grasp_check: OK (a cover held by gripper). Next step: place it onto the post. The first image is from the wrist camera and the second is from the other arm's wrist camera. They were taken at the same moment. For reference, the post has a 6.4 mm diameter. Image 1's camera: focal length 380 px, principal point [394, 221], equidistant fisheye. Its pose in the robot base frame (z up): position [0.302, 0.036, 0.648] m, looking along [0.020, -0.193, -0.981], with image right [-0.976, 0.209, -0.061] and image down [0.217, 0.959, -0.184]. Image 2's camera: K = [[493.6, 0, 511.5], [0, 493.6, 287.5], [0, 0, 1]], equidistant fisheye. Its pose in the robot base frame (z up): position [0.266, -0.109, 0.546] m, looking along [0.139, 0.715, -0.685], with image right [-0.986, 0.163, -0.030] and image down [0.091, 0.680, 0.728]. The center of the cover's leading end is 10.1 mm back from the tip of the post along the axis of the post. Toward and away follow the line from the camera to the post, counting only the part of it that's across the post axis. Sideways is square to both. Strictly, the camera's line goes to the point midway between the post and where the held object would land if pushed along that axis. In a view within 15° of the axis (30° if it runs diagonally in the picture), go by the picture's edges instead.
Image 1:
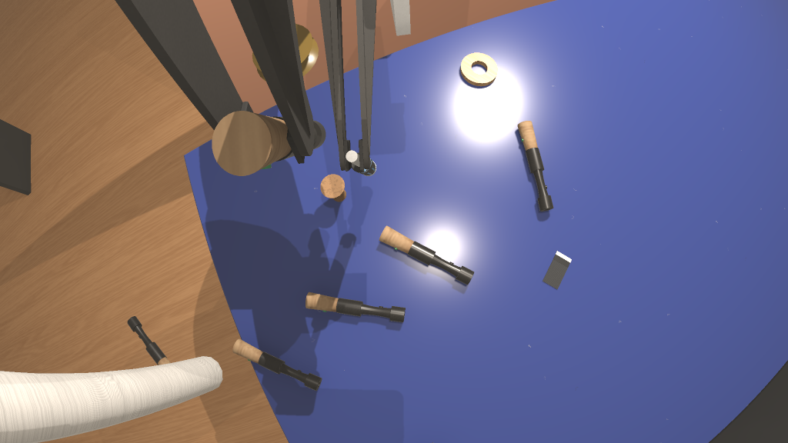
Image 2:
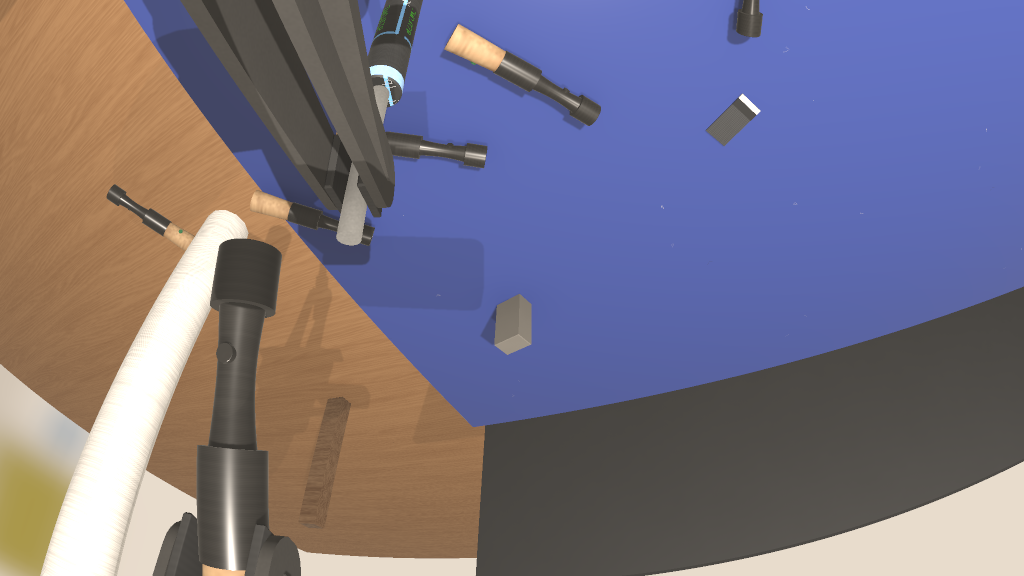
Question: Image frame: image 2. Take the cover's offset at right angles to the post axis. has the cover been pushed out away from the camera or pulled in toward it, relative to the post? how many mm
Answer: pulled in toward the camera, 1.5 mm
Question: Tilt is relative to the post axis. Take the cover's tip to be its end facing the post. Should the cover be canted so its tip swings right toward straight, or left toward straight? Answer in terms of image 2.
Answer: Right
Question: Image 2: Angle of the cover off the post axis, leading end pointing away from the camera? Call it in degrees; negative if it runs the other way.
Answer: -7
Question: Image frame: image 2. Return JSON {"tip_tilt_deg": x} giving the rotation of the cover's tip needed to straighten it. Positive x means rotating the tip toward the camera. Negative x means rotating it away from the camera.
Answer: {"tip_tilt_deg": -7}
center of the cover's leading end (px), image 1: [311, 134]
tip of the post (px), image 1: [351, 156]
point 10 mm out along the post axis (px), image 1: [349, 154]
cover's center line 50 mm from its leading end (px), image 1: [287, 137]
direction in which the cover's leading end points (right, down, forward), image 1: [-0.02, -0.24, 0.97]
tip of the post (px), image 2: [348, 238]
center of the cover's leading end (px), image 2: [250, 251]
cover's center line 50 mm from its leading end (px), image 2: [232, 477]
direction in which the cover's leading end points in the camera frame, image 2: [-0.03, -0.95, 0.31]
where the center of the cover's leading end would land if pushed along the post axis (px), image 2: [260, 214]
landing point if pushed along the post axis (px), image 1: [315, 137]
